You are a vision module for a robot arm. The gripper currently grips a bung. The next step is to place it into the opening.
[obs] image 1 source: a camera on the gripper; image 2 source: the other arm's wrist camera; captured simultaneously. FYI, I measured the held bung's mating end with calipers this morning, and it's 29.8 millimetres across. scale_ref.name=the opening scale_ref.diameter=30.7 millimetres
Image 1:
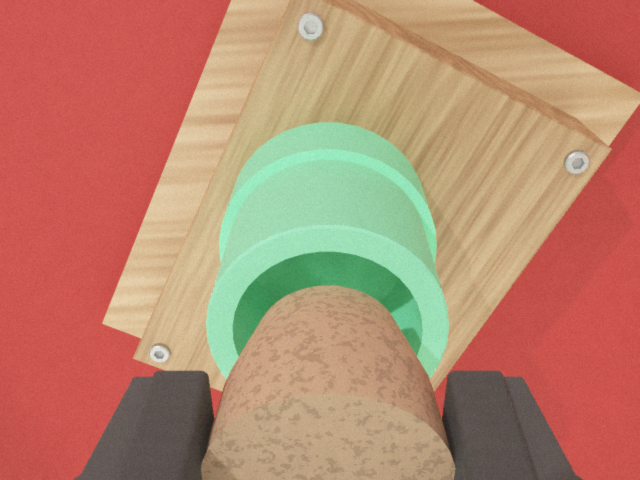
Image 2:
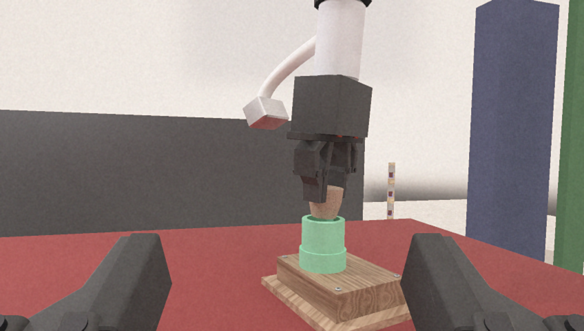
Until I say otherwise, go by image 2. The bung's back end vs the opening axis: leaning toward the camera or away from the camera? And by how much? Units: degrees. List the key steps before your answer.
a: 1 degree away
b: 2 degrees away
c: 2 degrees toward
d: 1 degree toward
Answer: If it were straight, the bung would be seen about 79° from end-on
It's seen about 77° from end-on
Its back end leans 79 - 77 = 2° toward the camera, so its leading end points away from the camera
Answer: c

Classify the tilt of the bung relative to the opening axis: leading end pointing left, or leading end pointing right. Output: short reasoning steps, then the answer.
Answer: Leading end at (323, 216)
10 mm back along its center line: (324, 205)
If it were straight, that would be at (323, 205)
The difference has a component of 0.7 px right
At about 1.09 px/mm, that's 0.7 / 1.09 = 0.6 mm
Its back end leans asin(0.6 / 10) = 3° that way, so its leading end points left
Answer: Left
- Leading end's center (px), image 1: (328, 343)
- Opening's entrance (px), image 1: (327, 334)
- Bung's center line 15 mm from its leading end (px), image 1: (328, 414)
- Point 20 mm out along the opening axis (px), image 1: (327, 423)
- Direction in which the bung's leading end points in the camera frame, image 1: [0.00, -0.53, 0.85]
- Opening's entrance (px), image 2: (323, 218)
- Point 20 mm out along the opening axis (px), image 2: (323, 196)
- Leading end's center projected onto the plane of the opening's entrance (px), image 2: (323, 218)
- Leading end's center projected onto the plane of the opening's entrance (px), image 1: (328, 336)
